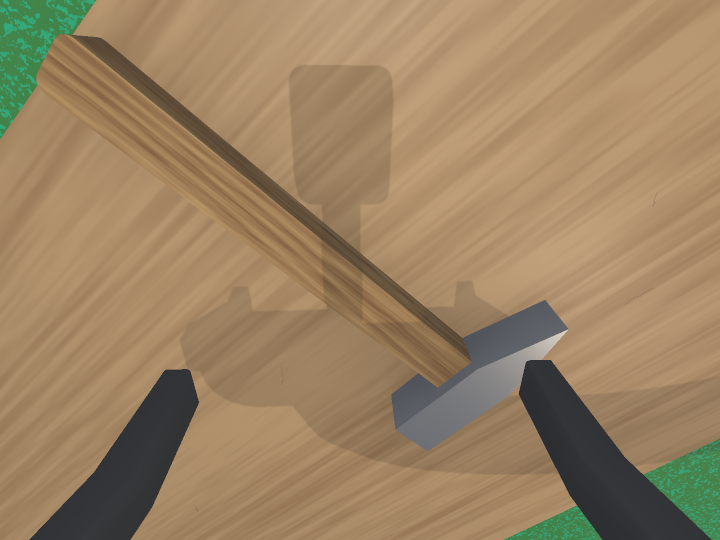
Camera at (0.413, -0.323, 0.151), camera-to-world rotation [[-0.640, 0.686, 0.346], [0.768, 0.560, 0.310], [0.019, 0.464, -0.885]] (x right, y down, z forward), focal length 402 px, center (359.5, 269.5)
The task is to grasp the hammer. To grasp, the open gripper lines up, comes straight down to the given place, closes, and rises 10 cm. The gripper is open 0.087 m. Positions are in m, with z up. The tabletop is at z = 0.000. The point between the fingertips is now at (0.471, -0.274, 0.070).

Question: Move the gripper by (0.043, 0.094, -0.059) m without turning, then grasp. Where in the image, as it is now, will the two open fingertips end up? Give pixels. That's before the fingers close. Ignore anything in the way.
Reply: (360, 439) and (531, 434)

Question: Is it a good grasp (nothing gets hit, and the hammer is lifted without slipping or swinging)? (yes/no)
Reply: no
